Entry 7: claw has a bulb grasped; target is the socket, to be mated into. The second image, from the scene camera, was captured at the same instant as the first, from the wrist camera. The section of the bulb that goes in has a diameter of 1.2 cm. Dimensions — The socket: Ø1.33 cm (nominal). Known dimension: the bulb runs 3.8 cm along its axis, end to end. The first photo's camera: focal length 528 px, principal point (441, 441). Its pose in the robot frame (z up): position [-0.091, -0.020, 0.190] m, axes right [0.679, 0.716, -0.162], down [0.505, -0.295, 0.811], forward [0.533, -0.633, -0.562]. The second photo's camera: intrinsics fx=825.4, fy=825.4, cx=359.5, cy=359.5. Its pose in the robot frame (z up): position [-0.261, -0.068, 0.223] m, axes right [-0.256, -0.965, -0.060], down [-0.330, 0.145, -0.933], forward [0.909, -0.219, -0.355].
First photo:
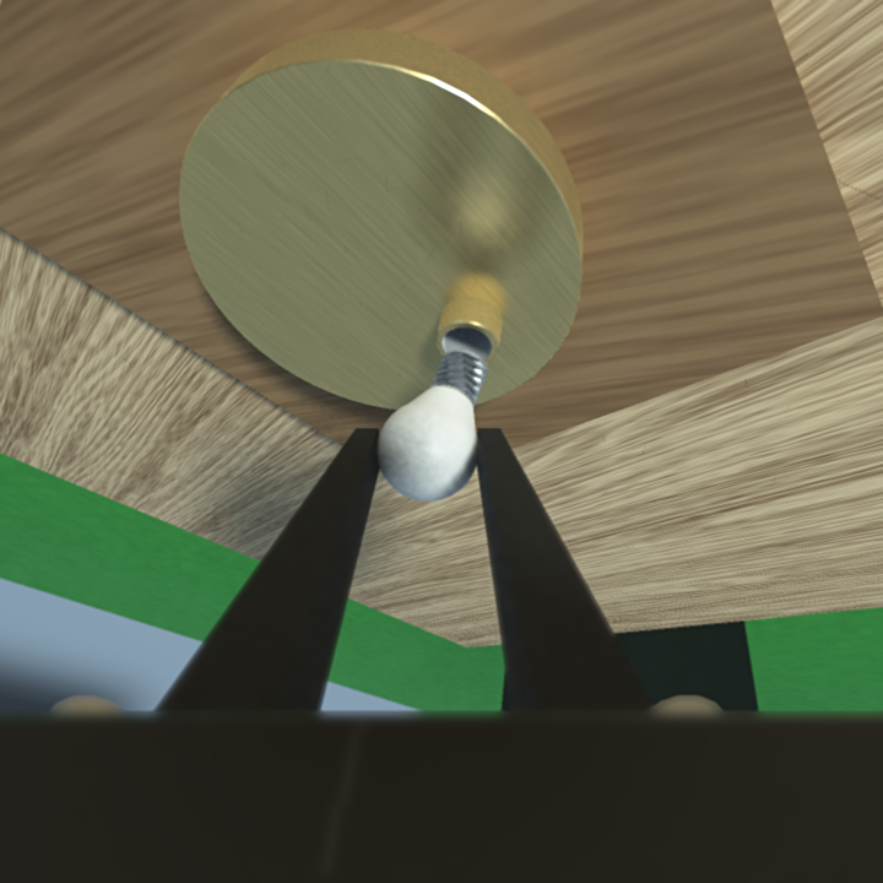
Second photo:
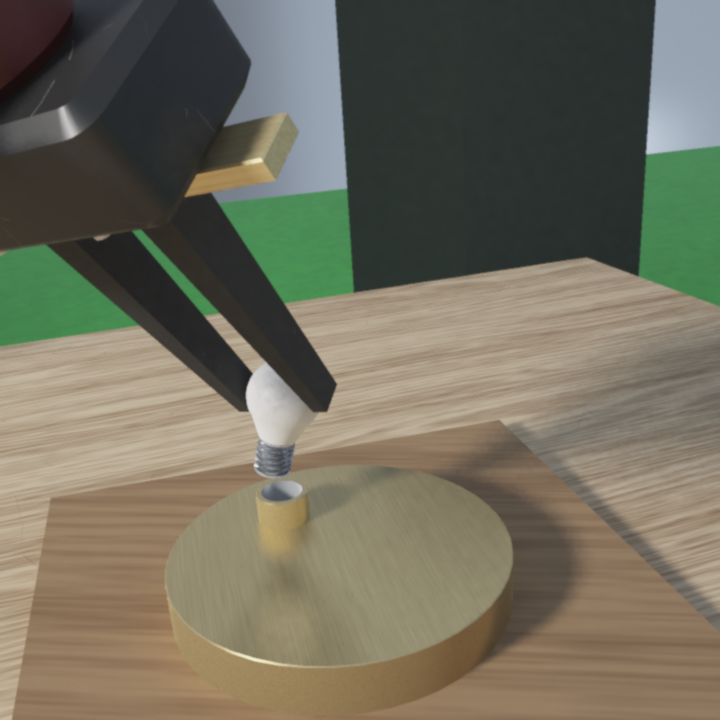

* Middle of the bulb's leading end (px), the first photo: (466, 363)
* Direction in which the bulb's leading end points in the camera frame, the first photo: [0.36, -0.84, 0.41]
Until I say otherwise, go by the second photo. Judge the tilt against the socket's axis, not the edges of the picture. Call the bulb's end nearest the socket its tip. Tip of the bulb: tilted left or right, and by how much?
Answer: Left by 14.2°
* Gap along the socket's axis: 8.6 mm
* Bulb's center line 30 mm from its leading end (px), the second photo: (286, 384)
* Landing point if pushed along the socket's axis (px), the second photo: (274, 494)
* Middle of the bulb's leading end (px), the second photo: (271, 470)
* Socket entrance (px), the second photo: (281, 490)
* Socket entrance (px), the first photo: (466, 345)
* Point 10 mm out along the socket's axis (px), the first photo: (461, 373)
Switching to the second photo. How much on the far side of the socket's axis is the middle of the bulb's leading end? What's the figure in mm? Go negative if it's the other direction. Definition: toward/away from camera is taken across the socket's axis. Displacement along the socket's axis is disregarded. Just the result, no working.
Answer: -1.5
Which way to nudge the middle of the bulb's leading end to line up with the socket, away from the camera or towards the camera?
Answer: Away
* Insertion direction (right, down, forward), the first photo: [0.16, -0.81, 0.56]
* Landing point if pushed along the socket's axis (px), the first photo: (471, 339)
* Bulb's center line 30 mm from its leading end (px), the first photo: (422, 464)
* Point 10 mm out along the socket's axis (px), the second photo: (278, 463)
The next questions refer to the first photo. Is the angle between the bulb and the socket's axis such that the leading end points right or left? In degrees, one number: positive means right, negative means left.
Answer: 11.1
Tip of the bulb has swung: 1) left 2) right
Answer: 2
